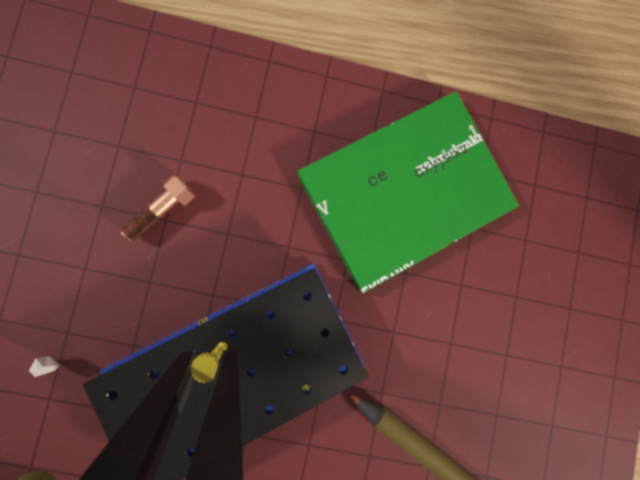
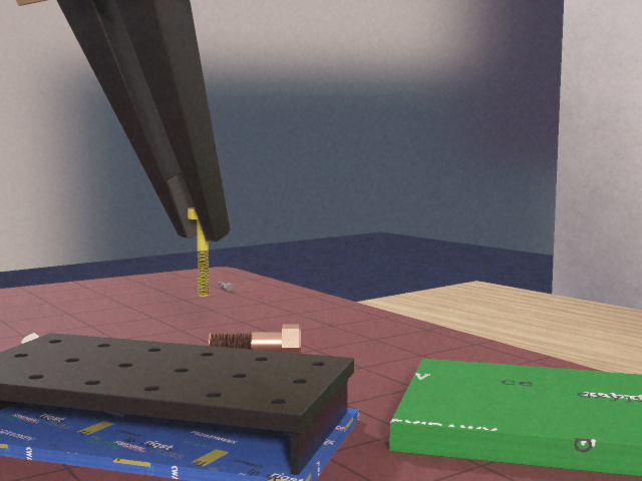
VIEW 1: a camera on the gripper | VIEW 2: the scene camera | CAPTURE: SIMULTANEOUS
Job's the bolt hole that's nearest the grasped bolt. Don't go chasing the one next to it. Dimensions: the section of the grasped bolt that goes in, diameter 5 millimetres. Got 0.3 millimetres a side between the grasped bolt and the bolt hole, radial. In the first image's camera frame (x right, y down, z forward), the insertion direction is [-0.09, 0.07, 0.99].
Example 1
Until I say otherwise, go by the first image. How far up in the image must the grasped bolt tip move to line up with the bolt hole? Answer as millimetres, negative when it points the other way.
0.7
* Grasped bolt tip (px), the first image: (222, 346)
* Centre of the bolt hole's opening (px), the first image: (232, 334)
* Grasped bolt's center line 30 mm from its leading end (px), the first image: (209, 362)
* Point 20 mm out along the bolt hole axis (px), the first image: (226, 342)
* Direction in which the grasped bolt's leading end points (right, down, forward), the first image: [-0.08, 0.06, 0.99]
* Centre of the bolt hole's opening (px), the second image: (206, 354)
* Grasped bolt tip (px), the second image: (203, 295)
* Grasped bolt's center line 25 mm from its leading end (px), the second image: (202, 239)
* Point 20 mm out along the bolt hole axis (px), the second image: (206, 310)
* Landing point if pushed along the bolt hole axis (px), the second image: (204, 354)
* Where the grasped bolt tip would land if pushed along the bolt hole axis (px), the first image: (231, 335)
